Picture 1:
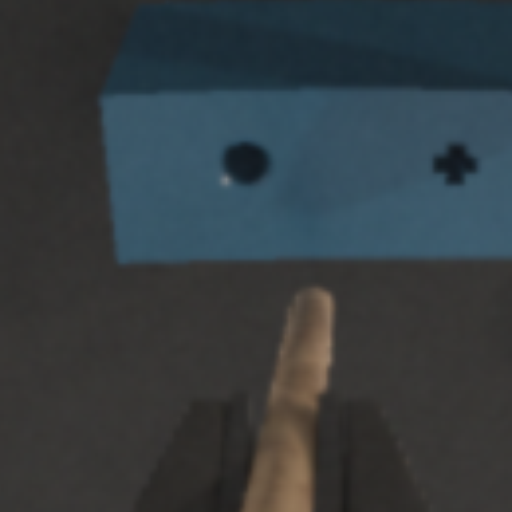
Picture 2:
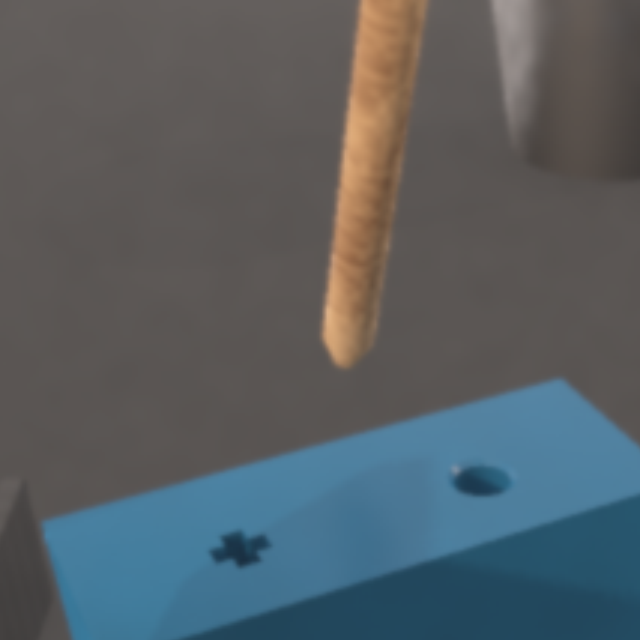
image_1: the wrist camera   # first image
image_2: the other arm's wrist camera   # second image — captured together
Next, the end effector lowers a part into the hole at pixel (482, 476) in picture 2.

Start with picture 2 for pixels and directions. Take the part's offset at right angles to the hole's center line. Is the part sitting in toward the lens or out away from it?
out

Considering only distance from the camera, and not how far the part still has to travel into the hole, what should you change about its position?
Move it closer to the camera

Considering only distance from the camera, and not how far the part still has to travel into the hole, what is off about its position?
It is too far from the camera

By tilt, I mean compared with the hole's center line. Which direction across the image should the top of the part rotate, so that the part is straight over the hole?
Left

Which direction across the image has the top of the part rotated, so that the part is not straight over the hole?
Right

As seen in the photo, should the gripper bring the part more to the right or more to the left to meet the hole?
It should bring it more to the right.

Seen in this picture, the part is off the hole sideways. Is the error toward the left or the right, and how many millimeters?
Toward the left, 11.7 mm

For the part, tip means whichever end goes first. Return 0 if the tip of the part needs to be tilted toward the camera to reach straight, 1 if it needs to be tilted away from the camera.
0

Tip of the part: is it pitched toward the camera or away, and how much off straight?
Away, 13°

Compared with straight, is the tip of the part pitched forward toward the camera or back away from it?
The tip is pitched back away from the camera.
